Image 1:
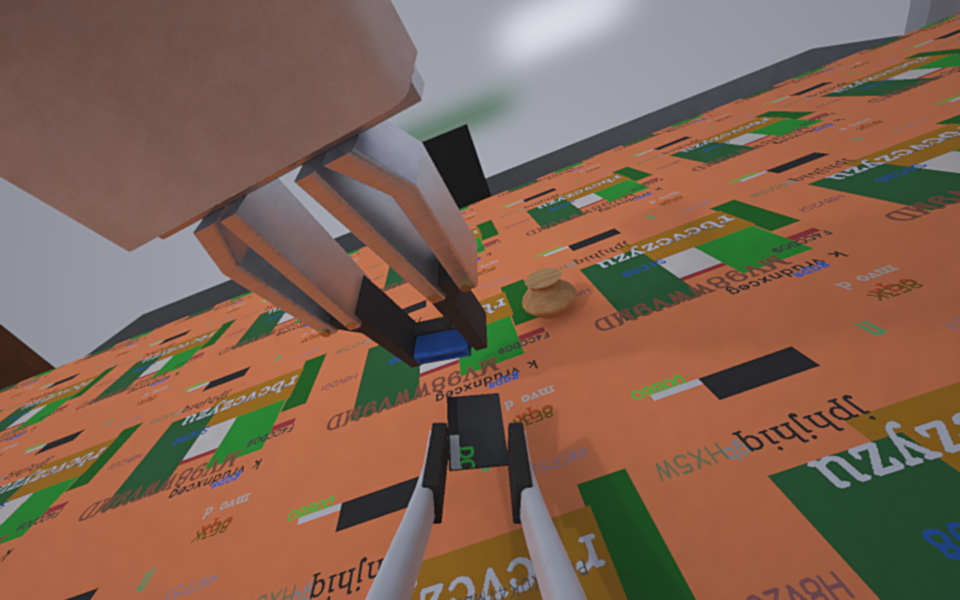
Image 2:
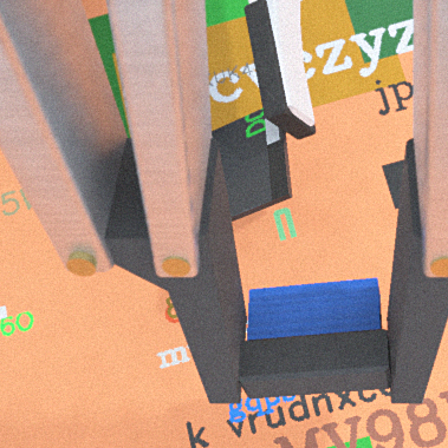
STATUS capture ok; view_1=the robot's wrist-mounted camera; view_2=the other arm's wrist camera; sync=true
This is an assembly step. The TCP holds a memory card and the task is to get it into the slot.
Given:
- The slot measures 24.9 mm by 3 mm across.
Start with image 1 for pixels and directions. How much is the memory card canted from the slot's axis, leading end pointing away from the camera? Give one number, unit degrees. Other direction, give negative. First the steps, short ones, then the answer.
If it were straight, the memory card would be seen about 62° from end-on
It's seen about 60° from end-on
Its tail end leans 62 - 60 = 2° toward the camera, so its leading end points away from the camera
Answer: +2
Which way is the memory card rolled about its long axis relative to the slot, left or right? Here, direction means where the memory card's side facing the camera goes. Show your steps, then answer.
Across its leading end, its midline runs from (446, 398) to (498, 393)
Matched to the slot, that would run from (448, 401) to (498, 389)
So it's rolled about 17° right
Answer: Right
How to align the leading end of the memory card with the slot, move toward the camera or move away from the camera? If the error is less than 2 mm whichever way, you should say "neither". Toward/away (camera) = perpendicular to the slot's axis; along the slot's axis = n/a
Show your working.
Image 1: leading end at (472, 395), slot at (442, 357)
Image 2: leading end at (247, 213), slot at (315, 291)
Let g be the gap along the axis, d the offset away from image 1's camera, and s the offset to the right in image 1
s ≈ 15.7 mm
In image 1 it looks 16.5 mm out along the axis: 0.83 g + 0.56 d - 0.03 s = 16.5
In image 2 it looks 19.3 mm out along the axis: 0.84 g - 0.47 d - 0.27 s = 19.3
Solving: g = 24.6 mm, d = -6.1 mm
Answer: Away
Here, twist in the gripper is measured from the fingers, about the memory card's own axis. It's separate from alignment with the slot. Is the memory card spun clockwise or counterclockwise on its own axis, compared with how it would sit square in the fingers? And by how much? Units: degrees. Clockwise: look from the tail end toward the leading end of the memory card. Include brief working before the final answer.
Across its leading end, its midline runs from (446, 398) to (498, 393)
Square in the fingers, that would run from (446, 398) to (498, 393)
So it's rolled about 0°
Answer: 0 deg
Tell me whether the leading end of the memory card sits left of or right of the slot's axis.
Right
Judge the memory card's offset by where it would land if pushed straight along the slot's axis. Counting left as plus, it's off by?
-15.7 mm
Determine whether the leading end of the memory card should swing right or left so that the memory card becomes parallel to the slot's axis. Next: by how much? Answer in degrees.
5 deg right
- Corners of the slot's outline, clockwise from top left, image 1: (419, 359), (464, 351), (466, 354), (421, 362)
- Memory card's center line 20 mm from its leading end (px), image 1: (476, 438)
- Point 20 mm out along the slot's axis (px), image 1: (439, 392)
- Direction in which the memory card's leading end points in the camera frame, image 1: [-0.09, -0.71, 0.70]
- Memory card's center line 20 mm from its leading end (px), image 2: (243, 153)
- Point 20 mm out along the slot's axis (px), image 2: (315, 221)
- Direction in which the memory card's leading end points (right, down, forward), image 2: [0.10, 0.86, -0.50]
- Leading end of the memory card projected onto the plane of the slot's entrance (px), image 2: (243, 297)
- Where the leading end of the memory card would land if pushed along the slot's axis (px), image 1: (473, 351)
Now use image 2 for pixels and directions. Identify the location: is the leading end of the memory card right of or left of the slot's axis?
Left
